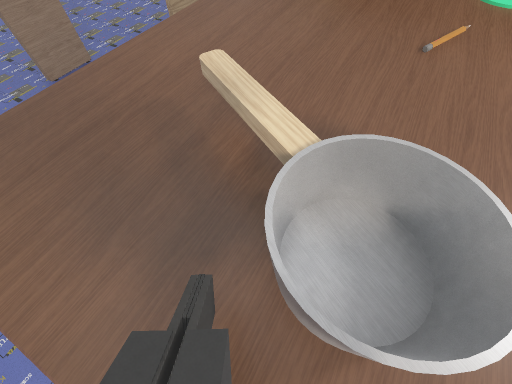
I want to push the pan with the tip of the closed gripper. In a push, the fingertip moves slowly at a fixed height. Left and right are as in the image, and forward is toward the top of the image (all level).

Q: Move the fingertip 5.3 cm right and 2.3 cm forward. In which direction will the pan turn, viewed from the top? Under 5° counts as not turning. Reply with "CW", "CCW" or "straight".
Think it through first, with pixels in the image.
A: The push goes from (203, 293) to (307, 246).
In the image, it goes mostly right.
The center of mass is at (349, 233). Projected to the push's height, it's at (354, 226).
The push's line passes through the center of mass.
Pushing right, through the center of mass, slides it with almost no turn.
Answer: straight
